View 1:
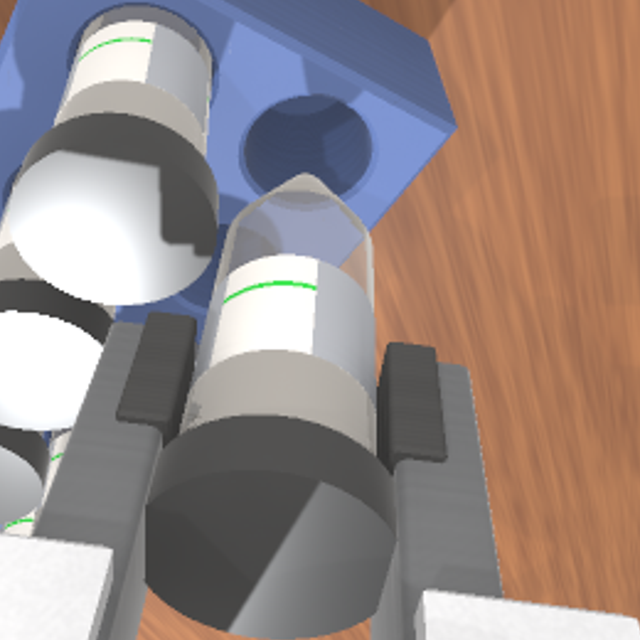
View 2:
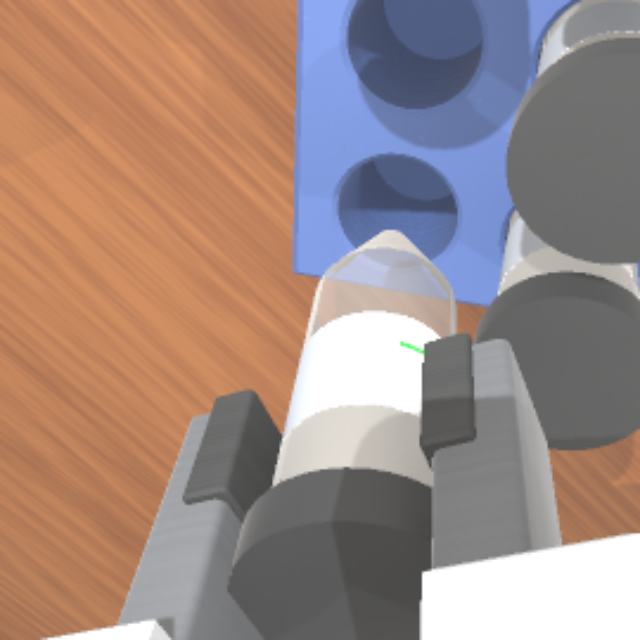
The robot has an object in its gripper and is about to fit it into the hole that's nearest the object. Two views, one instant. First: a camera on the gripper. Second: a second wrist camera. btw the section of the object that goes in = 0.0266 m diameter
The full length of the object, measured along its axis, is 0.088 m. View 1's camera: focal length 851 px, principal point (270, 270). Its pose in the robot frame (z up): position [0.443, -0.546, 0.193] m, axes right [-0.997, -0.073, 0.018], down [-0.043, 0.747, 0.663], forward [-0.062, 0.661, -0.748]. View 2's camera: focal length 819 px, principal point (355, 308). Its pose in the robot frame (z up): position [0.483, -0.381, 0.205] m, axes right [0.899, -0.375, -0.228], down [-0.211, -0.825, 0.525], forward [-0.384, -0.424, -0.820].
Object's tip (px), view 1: (305, 188)
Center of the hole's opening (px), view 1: (308, 155)
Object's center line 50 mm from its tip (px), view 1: (288, 350)
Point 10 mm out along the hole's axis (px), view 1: (311, 183)
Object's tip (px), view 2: (391, 243)
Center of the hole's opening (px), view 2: (395, 216)
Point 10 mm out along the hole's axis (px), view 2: (387, 236)
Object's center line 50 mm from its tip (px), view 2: (375, 401)
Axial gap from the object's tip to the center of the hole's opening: 12.7 mm
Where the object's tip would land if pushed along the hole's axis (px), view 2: (402, 217)
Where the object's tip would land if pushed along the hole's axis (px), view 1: (302, 152)

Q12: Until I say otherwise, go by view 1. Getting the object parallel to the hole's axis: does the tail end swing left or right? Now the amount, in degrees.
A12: Right, 5°

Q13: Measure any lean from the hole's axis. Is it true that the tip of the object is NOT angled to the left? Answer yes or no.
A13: yes

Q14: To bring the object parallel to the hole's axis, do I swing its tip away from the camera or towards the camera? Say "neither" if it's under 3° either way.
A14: Towards

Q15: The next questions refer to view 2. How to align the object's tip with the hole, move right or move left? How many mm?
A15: Left, 1.4 mm

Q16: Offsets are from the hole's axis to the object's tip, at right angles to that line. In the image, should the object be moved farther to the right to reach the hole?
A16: No
